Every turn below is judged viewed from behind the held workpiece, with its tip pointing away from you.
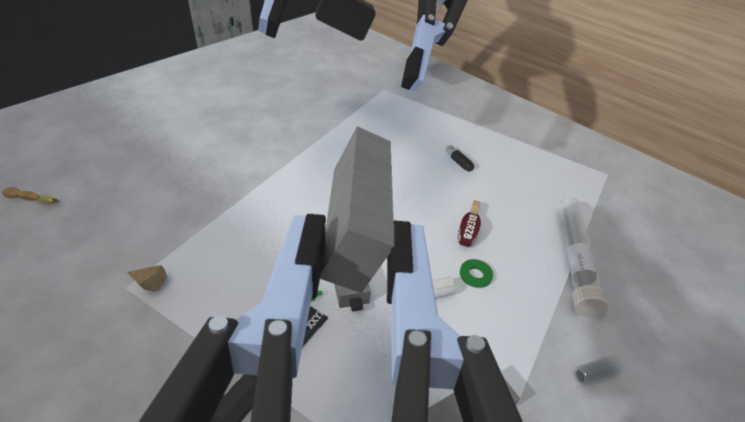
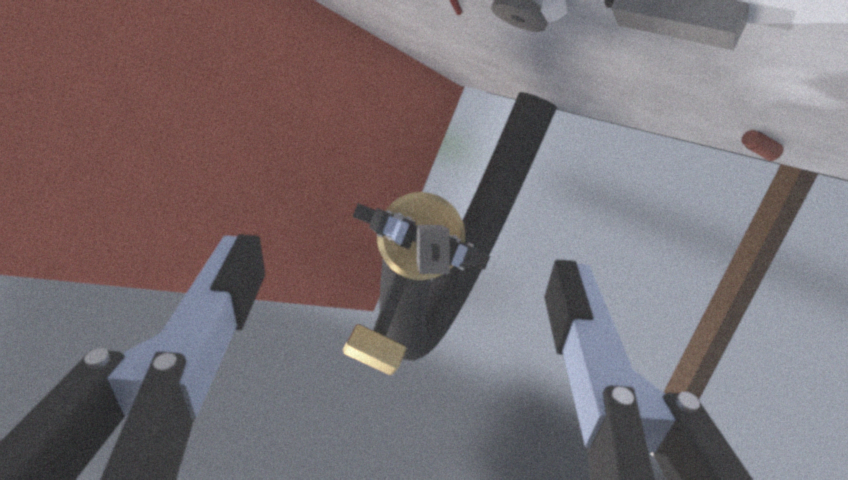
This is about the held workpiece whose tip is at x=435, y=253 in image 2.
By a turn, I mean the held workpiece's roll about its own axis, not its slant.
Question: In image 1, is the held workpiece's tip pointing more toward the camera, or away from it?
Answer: Away
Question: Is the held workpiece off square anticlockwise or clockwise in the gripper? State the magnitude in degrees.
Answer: Clockwise, 22°
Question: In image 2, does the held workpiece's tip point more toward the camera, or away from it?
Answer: Toward
